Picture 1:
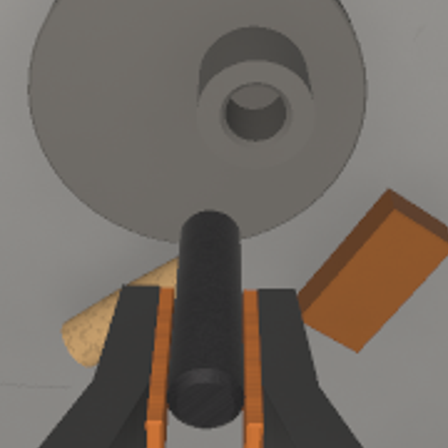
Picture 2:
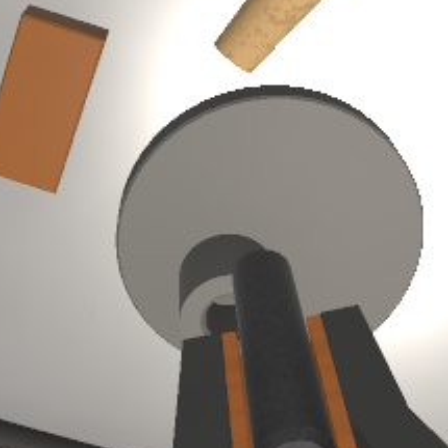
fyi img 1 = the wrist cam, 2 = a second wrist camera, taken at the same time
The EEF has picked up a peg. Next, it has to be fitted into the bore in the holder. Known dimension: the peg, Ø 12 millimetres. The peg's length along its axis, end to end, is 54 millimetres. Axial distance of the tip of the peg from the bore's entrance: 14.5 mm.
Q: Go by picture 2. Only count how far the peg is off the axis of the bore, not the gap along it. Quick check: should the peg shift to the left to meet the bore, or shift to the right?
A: It should shift to the left.
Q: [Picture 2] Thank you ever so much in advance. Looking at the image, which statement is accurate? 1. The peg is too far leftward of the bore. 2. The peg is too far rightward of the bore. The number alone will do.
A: 2
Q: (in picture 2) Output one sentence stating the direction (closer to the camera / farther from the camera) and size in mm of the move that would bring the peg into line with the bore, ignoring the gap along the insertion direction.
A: Move it 19.8 mm farther from the camera.
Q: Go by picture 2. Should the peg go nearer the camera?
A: No
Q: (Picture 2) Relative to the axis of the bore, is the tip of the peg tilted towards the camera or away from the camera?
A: towards
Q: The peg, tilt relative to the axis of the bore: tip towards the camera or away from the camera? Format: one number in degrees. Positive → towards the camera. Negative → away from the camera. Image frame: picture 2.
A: +2
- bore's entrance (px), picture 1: x=256, y=116
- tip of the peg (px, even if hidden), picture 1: x=210, y=233
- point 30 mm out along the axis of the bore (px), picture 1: x=260, y=186
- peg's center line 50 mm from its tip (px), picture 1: x=206, y=388
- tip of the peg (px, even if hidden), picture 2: x=261, y=271
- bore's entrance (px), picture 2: x=232, y=321
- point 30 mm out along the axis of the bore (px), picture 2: x=241, y=402
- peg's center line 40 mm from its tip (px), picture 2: x=285, y=400
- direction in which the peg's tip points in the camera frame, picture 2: [0.00, -0.45, 0.89]
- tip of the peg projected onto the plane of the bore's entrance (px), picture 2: x=254, y=239
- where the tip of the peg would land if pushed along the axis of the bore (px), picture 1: x=211, y=198
